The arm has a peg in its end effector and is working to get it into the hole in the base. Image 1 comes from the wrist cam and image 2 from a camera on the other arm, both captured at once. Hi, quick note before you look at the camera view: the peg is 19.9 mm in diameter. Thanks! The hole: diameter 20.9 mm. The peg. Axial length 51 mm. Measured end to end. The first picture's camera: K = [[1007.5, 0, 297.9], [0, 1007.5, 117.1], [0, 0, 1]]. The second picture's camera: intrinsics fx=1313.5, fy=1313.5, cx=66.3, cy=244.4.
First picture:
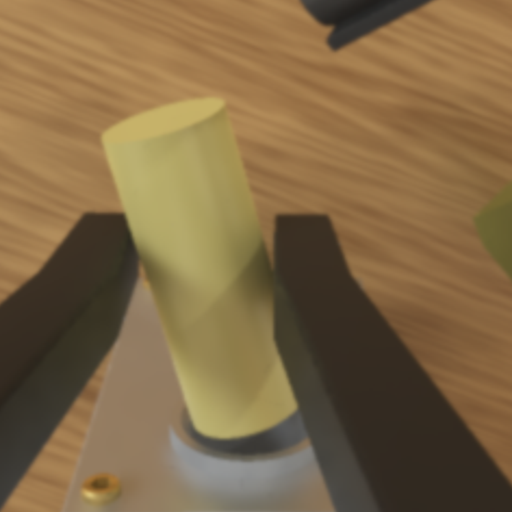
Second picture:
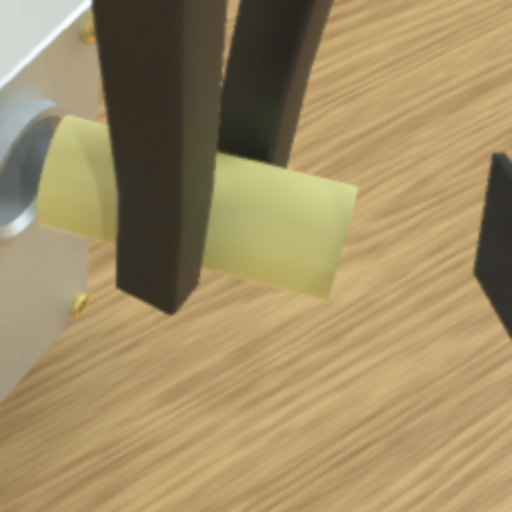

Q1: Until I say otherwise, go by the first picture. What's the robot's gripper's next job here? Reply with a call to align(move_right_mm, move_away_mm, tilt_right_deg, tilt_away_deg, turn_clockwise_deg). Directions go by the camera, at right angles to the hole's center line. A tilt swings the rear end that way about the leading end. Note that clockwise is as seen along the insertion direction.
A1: align(0.1, 4.6, 15, -1, 0)
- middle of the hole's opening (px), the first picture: x=250, y=415
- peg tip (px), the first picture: x=249, y=402
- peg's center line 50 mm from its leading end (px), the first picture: x=164, y=124
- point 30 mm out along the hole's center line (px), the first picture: x=250, y=254
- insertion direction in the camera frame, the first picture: [-0.01, 0.97, 0.25]
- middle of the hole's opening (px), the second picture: x=29, y=177
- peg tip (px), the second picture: x=54, y=171
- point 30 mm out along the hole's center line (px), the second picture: x=174, y=248
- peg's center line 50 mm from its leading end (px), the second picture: x=337, y=242
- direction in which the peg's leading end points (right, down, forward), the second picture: [-0.95, -0.25, 0.18]
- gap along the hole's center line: 5 mm
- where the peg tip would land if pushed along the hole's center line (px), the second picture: x=30, y=158
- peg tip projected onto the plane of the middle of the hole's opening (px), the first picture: x=249, y=430
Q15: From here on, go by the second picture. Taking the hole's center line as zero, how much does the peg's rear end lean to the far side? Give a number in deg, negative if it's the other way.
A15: 10.3
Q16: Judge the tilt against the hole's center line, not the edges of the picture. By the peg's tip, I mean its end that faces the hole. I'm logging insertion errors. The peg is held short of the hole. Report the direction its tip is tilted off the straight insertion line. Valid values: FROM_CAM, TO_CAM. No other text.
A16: TO_CAM
